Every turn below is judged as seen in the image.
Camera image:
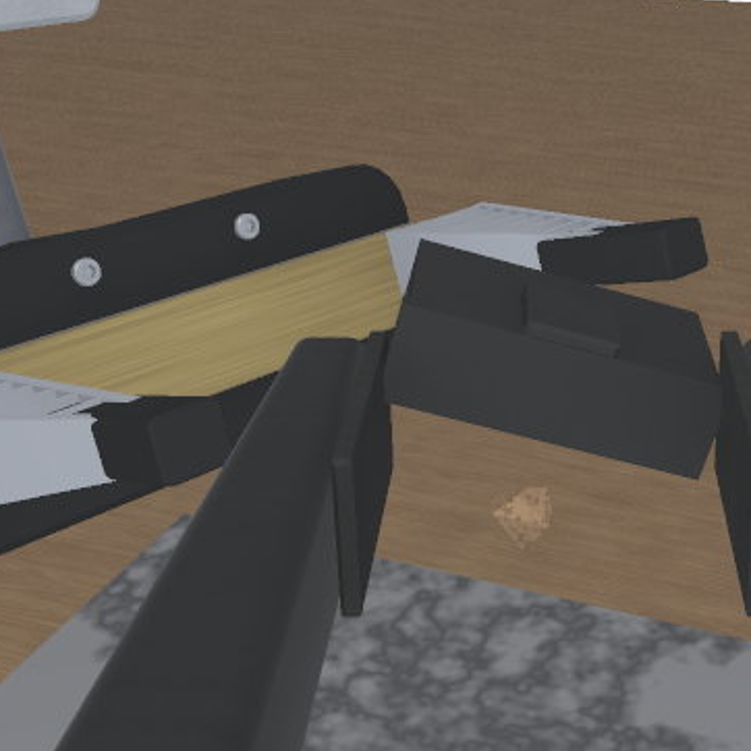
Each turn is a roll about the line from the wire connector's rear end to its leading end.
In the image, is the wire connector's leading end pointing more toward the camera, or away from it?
Away
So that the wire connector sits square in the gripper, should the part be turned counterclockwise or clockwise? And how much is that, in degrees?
17 degrees counterclockwise
